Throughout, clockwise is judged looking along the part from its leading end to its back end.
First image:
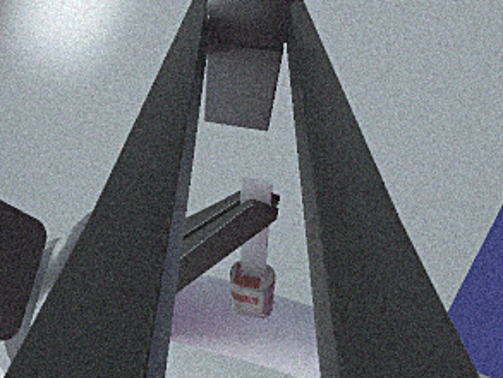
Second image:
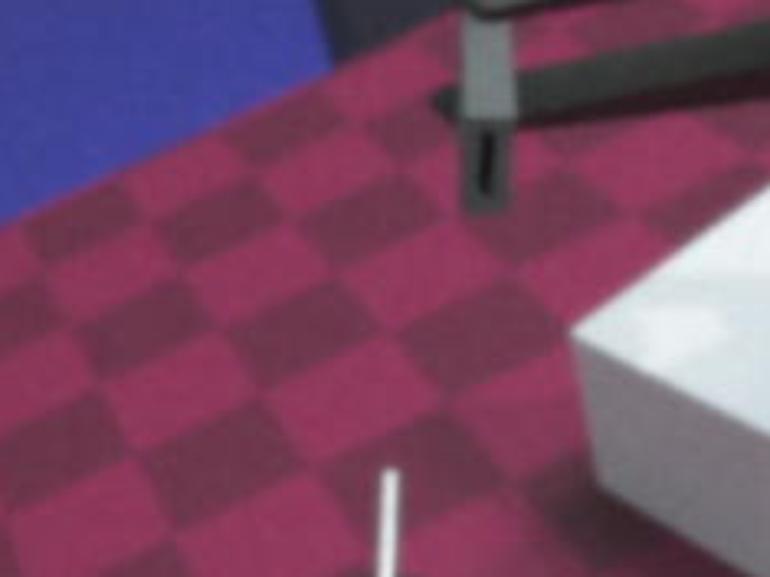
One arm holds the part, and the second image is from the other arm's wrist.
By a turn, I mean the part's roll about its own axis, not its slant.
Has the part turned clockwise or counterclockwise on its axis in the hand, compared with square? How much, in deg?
7 degrees counterclockwise
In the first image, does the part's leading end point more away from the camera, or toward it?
Away
